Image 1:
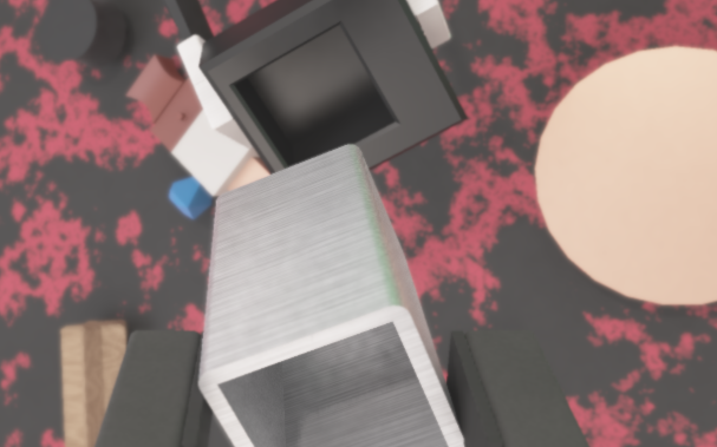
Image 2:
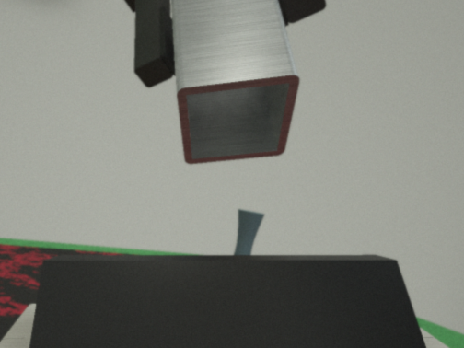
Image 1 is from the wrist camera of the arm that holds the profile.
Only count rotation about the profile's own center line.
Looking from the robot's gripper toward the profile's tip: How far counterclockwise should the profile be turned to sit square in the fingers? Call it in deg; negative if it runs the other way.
-23
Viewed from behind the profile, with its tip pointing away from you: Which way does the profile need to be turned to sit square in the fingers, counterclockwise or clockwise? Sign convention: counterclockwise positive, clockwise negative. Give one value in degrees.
-23
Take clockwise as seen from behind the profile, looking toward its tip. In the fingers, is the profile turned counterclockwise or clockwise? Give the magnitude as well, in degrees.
23° counterclockwise
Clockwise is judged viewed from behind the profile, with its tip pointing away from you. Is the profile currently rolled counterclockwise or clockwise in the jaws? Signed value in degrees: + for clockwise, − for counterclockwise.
-23
